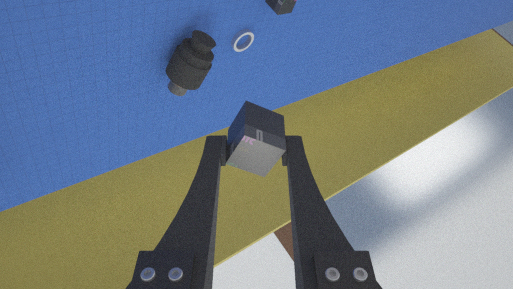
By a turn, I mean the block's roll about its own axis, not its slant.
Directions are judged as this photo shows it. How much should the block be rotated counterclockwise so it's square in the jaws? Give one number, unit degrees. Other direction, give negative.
27

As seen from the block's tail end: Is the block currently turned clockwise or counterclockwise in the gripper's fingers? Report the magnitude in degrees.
Clockwise, 27°

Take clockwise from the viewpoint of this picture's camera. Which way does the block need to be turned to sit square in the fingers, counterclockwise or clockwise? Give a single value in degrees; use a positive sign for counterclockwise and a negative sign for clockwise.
27

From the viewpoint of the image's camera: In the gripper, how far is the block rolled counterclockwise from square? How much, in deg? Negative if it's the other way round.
-27
